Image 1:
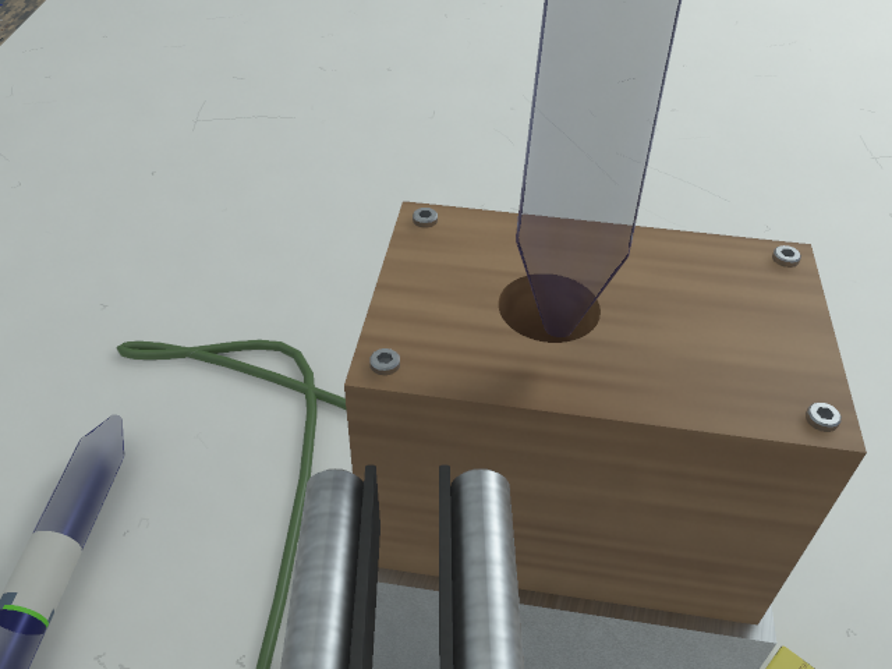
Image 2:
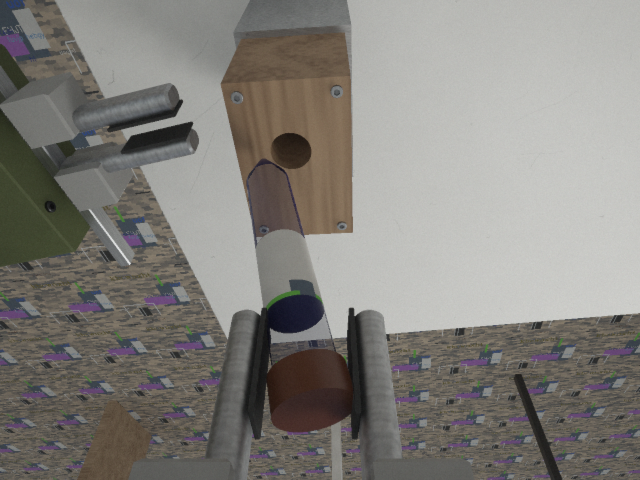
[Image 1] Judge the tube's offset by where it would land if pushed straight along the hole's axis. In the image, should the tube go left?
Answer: Yes

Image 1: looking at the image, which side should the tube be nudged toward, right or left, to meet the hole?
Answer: left

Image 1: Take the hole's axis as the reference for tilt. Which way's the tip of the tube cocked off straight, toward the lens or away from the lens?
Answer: Toward

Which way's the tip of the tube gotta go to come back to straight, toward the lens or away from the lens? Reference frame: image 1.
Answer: Away

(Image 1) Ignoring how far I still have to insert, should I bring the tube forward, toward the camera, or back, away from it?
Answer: I should bring it back.

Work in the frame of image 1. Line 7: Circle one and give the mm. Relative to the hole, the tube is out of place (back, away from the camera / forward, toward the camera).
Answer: Forward, toward the camera, 11.4 mm

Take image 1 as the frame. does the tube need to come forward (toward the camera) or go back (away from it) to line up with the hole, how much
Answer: back, 11.4 mm
